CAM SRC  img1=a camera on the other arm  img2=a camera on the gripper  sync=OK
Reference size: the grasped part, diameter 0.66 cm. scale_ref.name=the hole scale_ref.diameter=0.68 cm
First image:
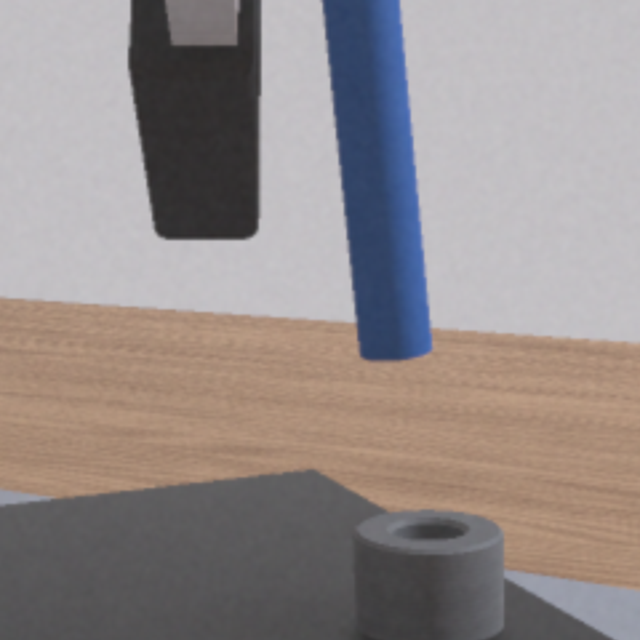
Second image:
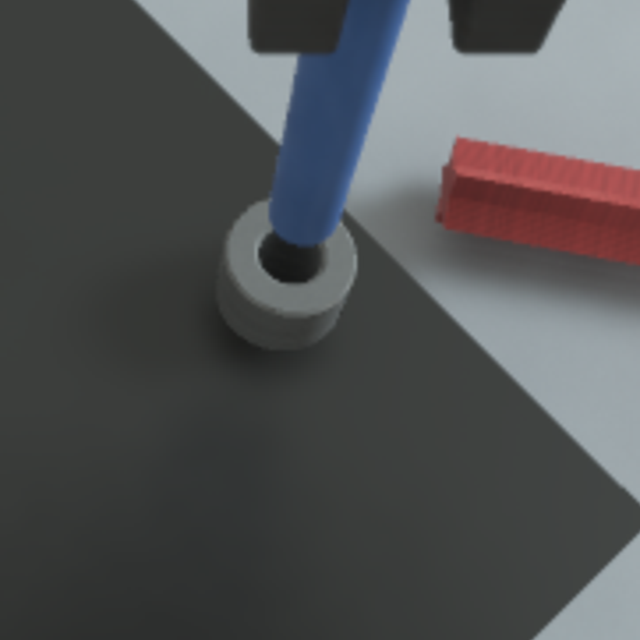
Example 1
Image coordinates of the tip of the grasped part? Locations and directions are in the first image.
(396, 351)
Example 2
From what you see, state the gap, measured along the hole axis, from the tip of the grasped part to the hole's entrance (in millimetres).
17.7 mm
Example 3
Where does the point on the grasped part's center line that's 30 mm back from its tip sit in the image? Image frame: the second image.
(345, 53)
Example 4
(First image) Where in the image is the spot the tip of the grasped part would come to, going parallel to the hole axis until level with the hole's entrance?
(397, 541)
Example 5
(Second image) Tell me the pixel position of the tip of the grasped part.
(303, 212)
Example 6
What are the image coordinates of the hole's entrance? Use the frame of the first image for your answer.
(428, 528)
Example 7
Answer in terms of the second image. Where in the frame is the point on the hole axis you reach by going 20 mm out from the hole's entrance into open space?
(323, 154)
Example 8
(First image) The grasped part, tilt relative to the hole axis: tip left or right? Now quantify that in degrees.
right, 5°
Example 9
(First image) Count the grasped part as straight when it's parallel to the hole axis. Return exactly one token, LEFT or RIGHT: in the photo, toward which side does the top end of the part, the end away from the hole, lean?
LEFT
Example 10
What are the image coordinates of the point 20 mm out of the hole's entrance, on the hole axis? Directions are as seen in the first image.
(427, 318)
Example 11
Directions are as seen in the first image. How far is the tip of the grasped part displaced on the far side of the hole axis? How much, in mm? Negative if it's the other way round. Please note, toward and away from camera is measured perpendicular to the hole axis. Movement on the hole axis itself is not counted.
-4.3
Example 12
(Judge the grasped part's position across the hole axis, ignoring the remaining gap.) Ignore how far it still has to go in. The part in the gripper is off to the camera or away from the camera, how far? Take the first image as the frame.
To the camera, 4.3 mm.
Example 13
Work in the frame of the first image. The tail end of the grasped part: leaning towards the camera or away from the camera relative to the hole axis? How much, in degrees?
towards, 5°
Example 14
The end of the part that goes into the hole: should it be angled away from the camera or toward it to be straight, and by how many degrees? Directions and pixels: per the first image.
Toward the camera, 5°
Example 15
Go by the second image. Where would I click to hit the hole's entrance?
(291, 253)
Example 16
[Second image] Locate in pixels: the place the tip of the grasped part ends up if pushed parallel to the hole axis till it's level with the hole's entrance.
(276, 295)
